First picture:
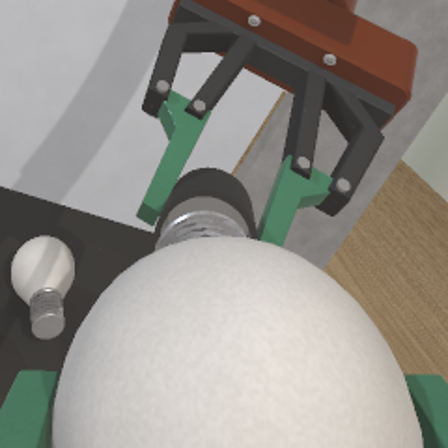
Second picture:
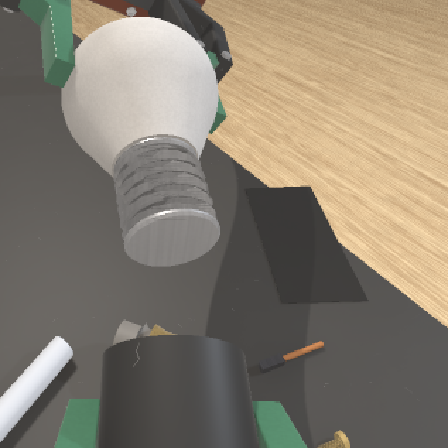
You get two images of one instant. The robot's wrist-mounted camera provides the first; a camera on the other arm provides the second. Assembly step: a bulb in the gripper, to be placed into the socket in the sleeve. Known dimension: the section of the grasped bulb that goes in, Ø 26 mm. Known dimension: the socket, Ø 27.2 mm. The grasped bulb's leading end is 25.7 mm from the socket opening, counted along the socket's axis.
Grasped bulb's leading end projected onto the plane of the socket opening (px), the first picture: (207, 230)
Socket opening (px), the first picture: (205, 244)

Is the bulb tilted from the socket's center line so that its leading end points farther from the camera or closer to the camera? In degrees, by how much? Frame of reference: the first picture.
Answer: 6° closer

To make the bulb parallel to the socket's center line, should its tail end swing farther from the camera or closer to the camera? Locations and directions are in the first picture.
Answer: Closer
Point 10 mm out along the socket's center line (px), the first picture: (204, 254)
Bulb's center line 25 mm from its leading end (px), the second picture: (155, 167)
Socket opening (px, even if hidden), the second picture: (172, 359)
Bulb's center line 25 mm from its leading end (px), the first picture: (212, 311)

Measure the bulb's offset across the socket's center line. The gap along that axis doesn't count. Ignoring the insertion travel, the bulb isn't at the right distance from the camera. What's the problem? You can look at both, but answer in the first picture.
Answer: It's too close to the camera.

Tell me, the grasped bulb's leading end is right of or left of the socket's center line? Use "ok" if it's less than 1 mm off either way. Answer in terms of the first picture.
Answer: ok
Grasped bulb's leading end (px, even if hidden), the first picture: (204, 258)

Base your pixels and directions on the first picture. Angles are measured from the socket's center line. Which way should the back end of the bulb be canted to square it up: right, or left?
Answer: It should be canted left.

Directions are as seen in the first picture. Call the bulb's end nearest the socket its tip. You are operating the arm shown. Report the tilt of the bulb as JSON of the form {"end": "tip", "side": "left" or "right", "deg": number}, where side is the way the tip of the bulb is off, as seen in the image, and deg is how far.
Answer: {"end": "tip", "side": "left", "deg": 7}
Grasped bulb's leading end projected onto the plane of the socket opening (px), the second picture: (180, 353)
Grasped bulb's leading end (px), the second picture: (173, 242)
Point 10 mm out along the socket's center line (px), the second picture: (170, 312)

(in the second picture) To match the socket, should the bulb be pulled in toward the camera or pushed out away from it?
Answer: Pushed out

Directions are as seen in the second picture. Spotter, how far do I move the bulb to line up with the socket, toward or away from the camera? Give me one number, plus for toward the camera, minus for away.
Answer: -3.6 mm
